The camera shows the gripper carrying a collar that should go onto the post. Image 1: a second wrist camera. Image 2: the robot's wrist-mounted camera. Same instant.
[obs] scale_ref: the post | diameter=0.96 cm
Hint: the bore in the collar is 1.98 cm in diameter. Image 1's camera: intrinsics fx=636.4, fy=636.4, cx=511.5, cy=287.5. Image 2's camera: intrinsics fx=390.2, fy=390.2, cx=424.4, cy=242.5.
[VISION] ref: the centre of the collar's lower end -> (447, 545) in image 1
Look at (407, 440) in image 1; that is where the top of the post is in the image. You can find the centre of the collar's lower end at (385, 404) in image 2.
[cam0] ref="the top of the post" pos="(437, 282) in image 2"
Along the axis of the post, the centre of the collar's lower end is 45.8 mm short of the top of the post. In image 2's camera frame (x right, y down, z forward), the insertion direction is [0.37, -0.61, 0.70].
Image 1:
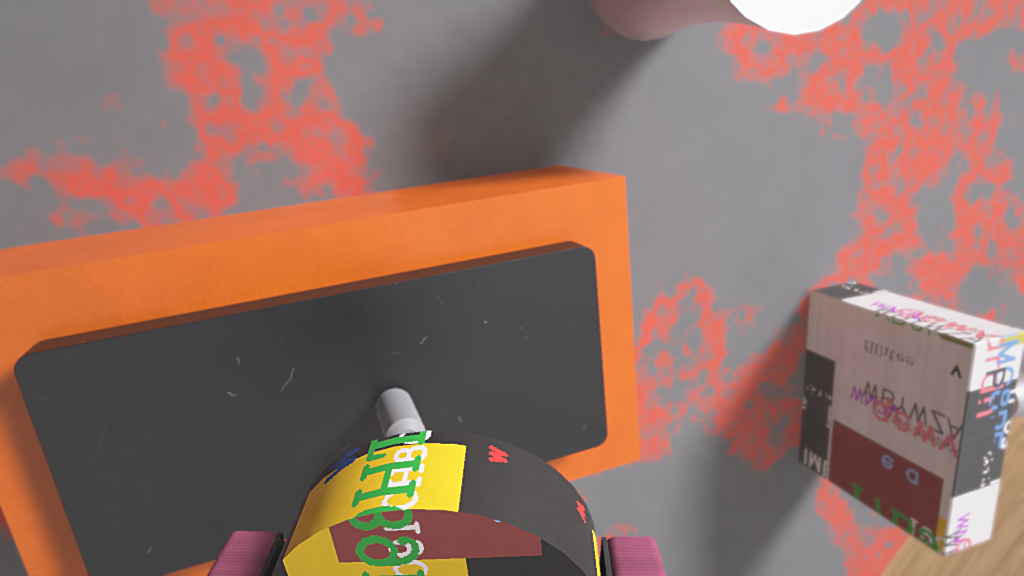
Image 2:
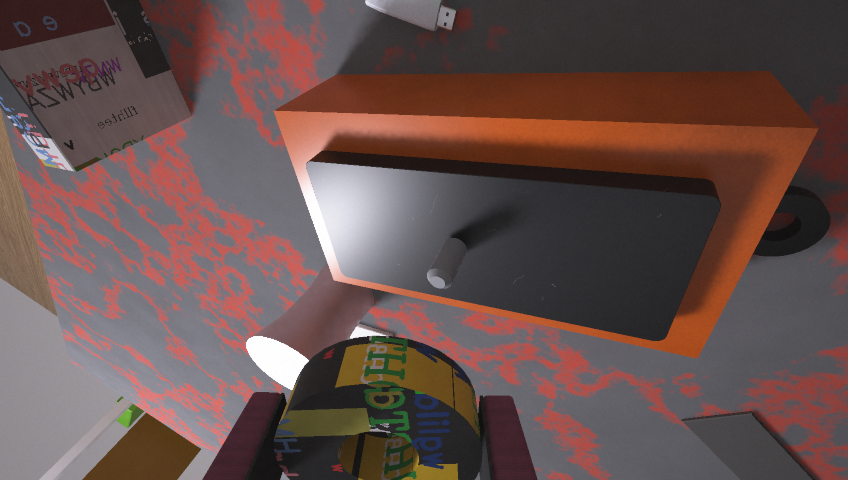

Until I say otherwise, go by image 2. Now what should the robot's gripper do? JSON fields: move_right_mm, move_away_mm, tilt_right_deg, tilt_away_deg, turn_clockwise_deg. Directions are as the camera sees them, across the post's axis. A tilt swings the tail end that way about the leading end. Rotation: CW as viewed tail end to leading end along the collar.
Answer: {"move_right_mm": -2.5, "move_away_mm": -3.3, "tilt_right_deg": -15, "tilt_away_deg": 19, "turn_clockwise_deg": 0}
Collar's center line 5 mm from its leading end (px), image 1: (443, 570)
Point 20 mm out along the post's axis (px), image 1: (424, 484)
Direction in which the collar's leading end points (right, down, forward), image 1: [0.02, -0.47, 0.88]
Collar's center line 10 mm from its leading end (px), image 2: (381, 437)
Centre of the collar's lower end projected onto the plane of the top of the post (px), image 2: (441, 290)
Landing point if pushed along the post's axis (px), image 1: (400, 426)
